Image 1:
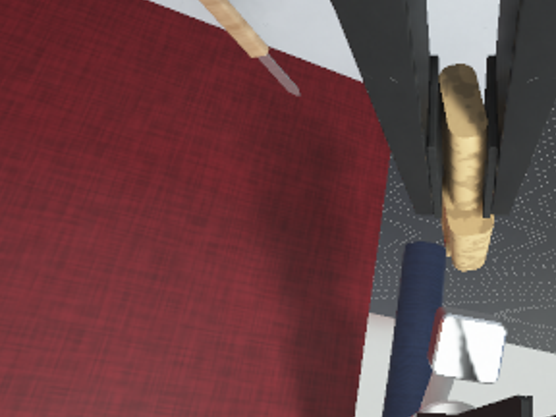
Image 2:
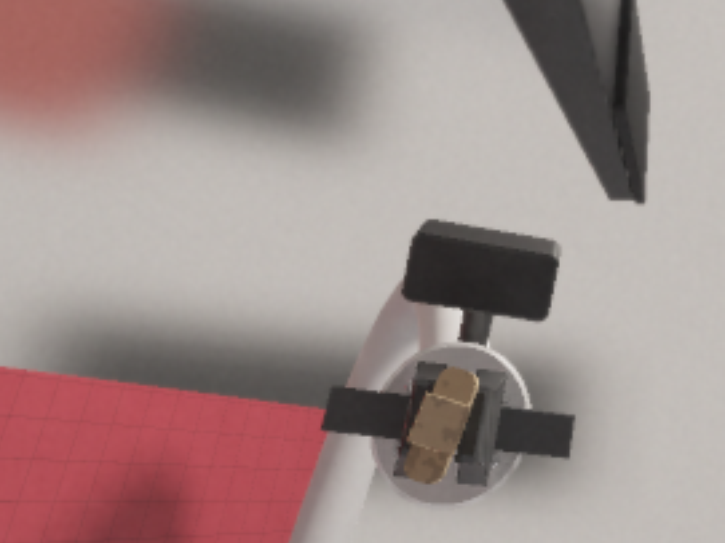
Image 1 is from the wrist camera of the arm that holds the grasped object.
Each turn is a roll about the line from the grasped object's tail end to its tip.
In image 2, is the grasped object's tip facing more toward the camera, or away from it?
Toward
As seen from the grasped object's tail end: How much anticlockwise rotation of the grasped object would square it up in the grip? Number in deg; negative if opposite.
-11
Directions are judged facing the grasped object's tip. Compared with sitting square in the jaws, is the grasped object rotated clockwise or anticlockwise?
Clockwise
